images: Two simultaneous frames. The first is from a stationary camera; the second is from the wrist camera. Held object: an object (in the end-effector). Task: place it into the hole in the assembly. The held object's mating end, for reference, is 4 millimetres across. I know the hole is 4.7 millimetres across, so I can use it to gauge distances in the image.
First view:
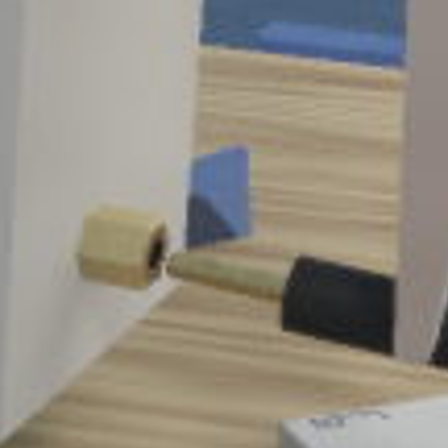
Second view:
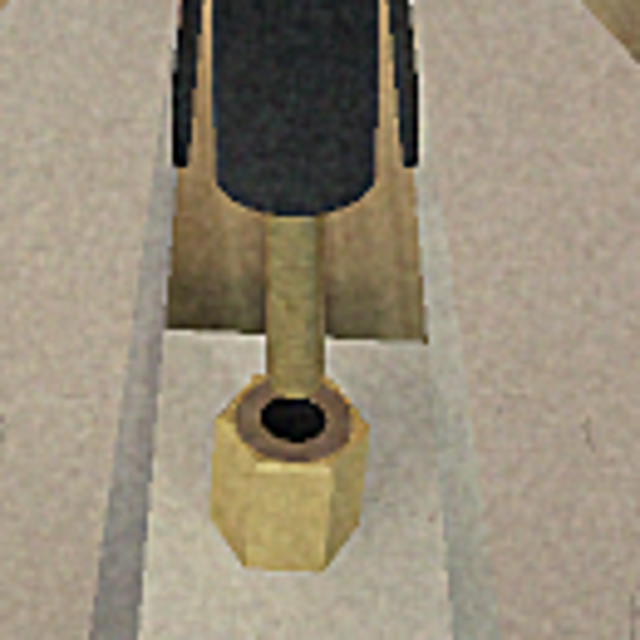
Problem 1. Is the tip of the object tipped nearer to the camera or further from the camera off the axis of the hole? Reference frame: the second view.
nearer
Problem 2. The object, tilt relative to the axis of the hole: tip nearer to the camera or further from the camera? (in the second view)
nearer
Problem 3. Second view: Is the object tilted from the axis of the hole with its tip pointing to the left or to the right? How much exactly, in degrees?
right, 4°
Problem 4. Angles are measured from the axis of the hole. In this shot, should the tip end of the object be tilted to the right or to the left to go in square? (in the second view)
It should be tilted to the left.
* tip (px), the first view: x=169, y=263
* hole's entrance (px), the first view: x=156, y=254
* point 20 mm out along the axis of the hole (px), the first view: x=289, y=280
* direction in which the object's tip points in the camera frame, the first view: [-0.97, -0.21, 0.11]
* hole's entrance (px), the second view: x=293, y=419
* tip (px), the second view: x=295, y=387
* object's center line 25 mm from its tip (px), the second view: x=295, y=80
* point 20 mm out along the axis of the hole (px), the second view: x=313, y=193
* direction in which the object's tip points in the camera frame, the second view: [0.00, 0.91, 0.40]
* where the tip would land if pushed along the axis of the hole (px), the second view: x=293, y=409
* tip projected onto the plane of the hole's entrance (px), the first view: x=155, y=260
